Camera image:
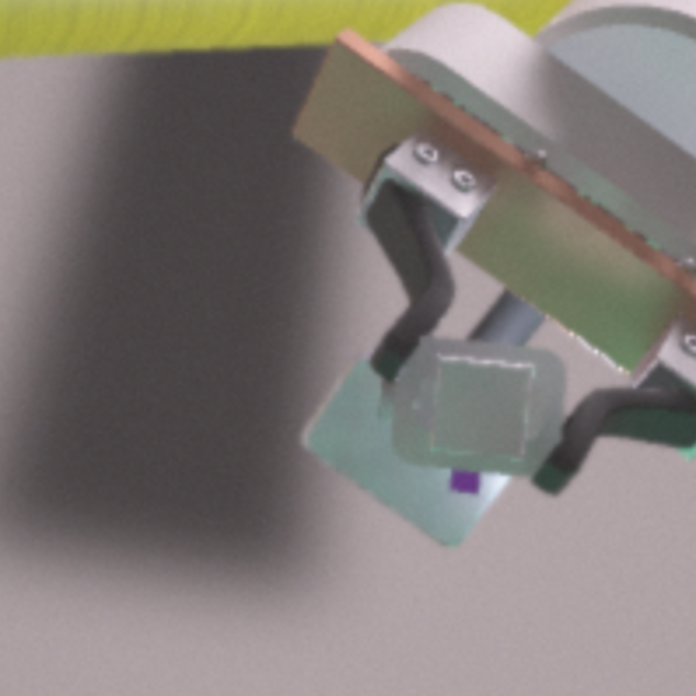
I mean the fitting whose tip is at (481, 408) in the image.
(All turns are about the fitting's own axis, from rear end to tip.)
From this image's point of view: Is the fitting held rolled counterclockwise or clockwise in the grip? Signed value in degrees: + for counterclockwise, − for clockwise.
29.1
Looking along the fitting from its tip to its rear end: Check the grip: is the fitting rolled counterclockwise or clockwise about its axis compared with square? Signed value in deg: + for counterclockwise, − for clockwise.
29.1
